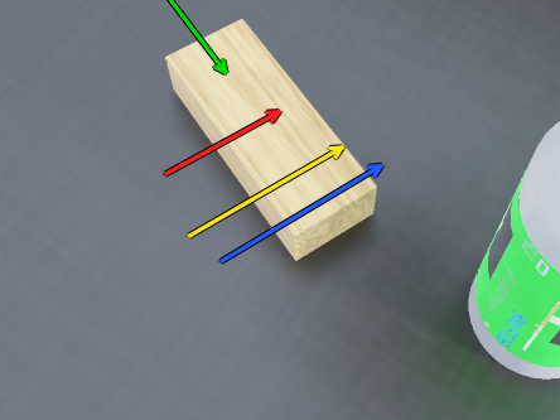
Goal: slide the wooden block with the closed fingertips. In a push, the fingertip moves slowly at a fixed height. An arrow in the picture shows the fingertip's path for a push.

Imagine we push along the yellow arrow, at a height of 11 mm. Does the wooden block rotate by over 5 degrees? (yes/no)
yes
